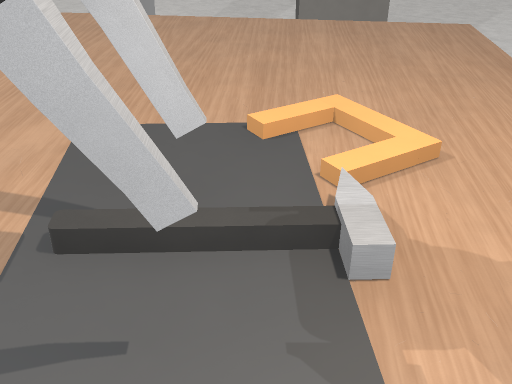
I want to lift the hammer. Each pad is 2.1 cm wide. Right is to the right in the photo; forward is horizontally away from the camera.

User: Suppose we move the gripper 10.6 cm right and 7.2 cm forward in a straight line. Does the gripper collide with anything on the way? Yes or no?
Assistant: No
